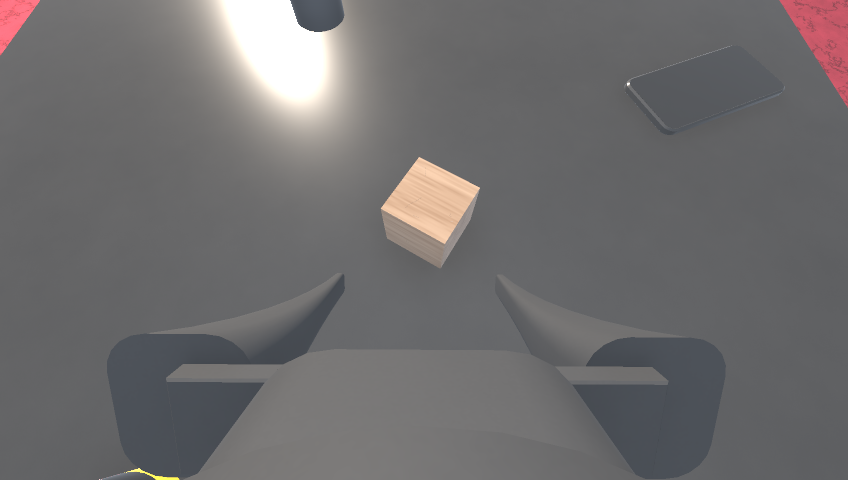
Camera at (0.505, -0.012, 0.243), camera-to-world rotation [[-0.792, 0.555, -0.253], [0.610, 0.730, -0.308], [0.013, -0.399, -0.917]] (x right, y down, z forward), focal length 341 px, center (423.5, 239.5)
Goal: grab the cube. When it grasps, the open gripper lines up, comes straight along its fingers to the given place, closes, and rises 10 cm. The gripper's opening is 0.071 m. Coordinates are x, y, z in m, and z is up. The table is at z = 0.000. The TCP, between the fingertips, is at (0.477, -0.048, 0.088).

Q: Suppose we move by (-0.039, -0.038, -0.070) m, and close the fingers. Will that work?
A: No.

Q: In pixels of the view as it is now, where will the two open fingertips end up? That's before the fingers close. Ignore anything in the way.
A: (381, 238) and (479, 239)
